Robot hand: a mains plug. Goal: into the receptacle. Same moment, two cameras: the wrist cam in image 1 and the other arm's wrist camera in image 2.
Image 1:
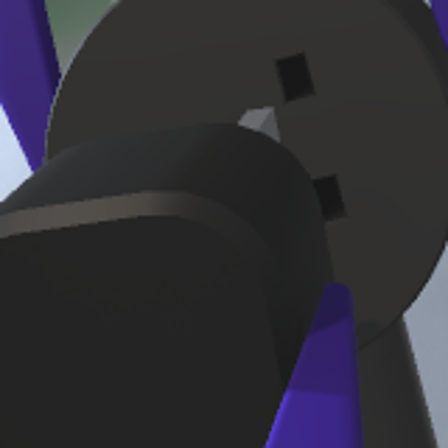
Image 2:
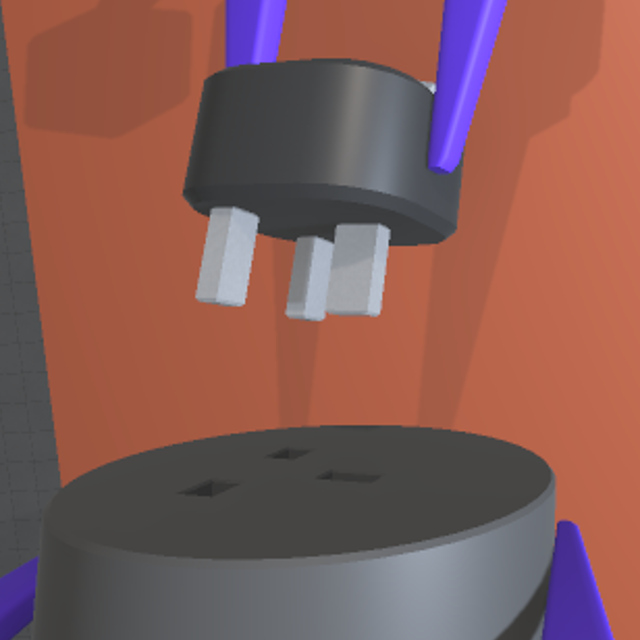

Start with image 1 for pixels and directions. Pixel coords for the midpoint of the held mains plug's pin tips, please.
x=217, y=205
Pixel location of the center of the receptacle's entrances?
x=259, y=152
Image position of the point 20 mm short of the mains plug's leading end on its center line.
x=169, y=279
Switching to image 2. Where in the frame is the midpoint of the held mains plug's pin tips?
x=313, y=313
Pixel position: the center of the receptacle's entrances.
x=308, y=472
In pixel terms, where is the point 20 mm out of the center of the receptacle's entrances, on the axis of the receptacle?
x=315, y=349
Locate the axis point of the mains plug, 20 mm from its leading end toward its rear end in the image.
x=329, y=199
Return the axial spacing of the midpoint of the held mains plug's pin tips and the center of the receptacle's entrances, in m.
0.026
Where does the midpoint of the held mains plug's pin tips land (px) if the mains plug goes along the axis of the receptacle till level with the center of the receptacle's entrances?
x=304, y=469
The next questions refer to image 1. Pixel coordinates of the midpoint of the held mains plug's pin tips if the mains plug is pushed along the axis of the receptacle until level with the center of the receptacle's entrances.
x=269, y=158
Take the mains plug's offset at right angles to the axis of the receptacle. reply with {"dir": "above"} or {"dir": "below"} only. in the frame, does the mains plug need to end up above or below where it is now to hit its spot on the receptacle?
{"dir": "above"}
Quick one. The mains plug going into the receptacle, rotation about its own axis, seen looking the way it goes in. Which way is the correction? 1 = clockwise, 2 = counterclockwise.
2
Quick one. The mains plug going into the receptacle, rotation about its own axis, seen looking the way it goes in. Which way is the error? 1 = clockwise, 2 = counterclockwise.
1
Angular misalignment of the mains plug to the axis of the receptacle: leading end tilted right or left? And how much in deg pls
2° left
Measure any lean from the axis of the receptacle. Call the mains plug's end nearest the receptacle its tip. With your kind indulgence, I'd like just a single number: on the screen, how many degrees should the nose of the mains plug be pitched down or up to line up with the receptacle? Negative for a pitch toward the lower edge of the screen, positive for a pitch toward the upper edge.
-9°
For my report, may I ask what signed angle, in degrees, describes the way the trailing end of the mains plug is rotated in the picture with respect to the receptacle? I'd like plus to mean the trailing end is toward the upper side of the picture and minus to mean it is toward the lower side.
-9°
